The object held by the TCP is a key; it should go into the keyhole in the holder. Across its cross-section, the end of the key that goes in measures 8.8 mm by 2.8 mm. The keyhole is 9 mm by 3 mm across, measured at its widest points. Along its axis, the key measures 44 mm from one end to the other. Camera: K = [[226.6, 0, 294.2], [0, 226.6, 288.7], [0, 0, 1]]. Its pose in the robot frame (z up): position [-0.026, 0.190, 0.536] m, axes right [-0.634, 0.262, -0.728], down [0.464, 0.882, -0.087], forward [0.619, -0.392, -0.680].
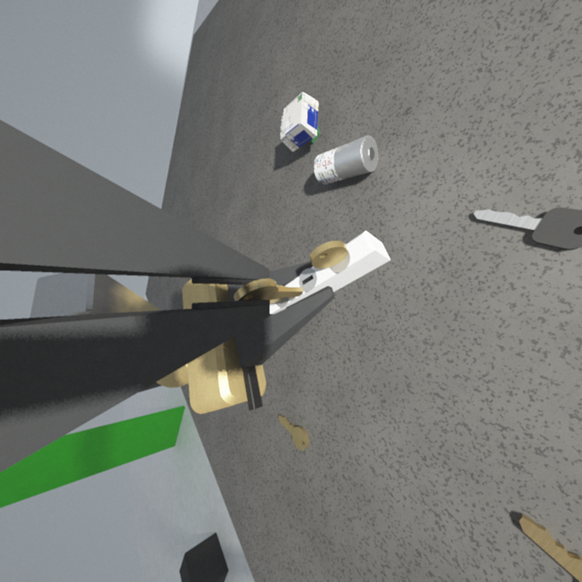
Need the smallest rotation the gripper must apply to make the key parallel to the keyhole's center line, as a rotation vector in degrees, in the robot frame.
[9, 0, 1]

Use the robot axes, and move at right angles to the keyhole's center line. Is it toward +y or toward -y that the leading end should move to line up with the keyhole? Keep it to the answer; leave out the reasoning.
-y

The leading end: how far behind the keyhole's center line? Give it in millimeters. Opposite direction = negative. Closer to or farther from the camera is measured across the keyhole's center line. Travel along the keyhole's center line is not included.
-5.6

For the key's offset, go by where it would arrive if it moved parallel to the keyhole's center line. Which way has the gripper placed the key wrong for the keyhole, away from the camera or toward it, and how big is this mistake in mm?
Toward the camera, 5.6 mm.

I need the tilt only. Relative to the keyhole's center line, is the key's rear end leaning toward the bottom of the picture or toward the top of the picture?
down

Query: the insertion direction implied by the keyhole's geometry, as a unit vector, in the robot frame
[0.10, 0.00, -1.00]

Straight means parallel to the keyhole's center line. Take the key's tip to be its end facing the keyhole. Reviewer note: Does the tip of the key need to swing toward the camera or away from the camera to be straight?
The tip needs to swing 5° toward the camera.

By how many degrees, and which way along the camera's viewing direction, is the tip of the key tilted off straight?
5° away from the camera

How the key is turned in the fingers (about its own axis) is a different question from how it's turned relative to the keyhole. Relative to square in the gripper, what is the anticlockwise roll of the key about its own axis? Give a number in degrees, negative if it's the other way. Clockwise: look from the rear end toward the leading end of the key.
30

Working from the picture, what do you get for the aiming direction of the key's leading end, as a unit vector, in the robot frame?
[0.10, -0.14, -0.98]

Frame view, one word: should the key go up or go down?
up

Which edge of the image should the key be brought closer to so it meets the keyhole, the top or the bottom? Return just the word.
top

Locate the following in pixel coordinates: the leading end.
(300, 293)

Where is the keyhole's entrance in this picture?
(307, 279)

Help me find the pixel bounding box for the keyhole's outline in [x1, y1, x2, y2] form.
[301, 274, 313, 285]

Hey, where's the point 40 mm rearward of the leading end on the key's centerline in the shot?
(245, 293)

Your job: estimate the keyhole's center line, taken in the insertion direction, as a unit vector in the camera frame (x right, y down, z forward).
[0.66, 0.14, 0.74]

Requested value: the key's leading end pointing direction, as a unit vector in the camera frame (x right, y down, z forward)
[0.61, 0.00, 0.79]

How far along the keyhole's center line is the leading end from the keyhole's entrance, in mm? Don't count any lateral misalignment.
10.7 mm

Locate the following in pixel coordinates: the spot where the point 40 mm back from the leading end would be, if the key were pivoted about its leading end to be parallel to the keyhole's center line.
(242, 281)

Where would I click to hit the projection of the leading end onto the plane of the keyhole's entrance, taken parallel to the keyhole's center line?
(311, 295)
